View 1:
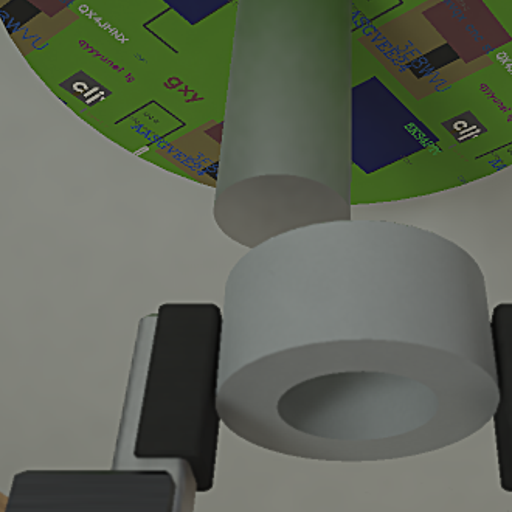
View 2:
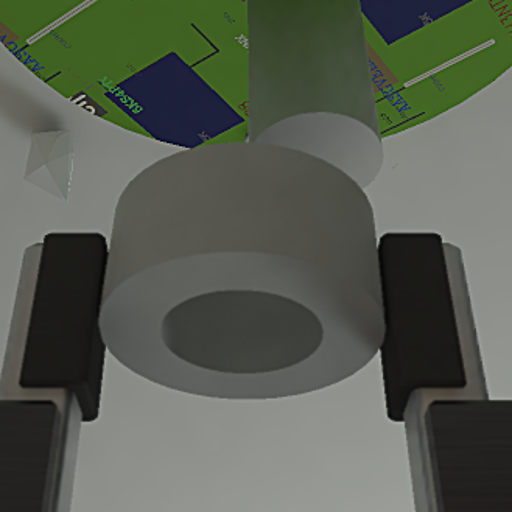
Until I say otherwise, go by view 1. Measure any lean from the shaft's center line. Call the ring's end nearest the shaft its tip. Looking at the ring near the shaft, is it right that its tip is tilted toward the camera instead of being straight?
No
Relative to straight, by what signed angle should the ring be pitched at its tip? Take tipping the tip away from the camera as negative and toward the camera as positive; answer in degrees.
+2°
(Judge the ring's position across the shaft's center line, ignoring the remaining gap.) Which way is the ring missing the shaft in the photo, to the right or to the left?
It's missing it to the right.
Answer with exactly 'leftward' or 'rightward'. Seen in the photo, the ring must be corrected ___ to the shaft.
leftward
